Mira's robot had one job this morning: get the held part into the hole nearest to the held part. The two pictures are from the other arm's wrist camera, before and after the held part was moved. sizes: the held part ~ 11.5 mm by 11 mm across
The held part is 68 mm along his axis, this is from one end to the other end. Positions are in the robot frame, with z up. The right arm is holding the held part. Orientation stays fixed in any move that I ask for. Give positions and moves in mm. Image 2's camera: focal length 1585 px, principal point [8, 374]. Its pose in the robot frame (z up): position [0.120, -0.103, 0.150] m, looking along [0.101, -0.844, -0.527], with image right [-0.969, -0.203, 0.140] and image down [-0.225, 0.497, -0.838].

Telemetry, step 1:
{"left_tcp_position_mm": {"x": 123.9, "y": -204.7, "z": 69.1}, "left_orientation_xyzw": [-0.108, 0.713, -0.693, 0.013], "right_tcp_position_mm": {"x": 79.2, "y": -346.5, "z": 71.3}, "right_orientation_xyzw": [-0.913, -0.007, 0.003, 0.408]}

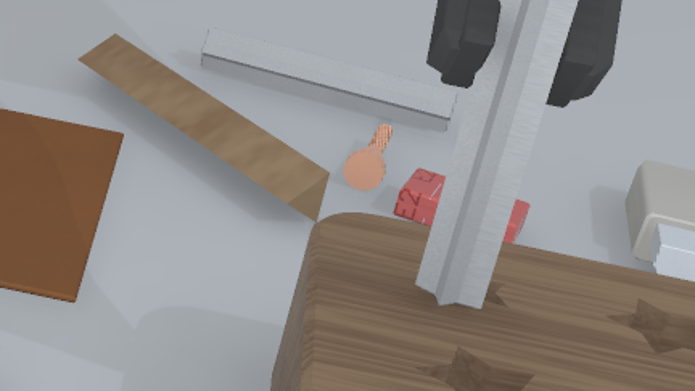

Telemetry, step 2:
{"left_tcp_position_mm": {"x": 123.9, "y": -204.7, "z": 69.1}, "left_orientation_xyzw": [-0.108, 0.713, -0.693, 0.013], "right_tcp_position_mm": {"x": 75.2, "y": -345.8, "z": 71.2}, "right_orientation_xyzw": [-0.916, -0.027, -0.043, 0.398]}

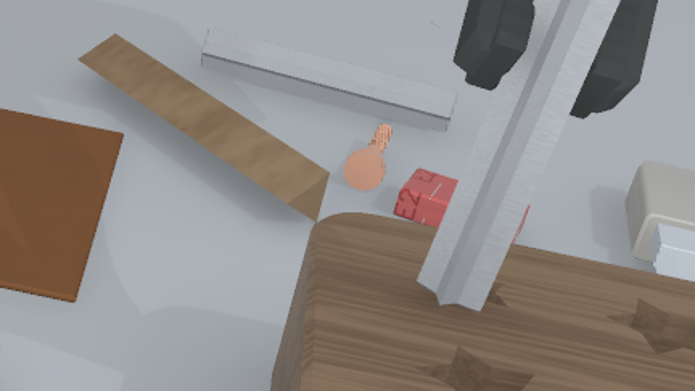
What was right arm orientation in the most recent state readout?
[-0.916, -0.027, -0.043, 0.398]
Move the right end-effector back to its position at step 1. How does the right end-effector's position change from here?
{"x": 4.0, "y": -0.7, "z": 0.1}
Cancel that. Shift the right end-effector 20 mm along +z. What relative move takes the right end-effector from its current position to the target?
{"x": 0.0, "y": 0.0, "z": 20.0}
